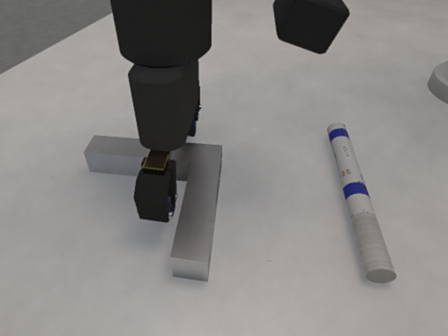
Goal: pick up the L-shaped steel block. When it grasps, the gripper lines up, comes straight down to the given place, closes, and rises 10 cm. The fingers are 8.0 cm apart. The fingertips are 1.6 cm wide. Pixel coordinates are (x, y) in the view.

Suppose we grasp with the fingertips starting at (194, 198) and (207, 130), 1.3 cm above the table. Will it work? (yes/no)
no
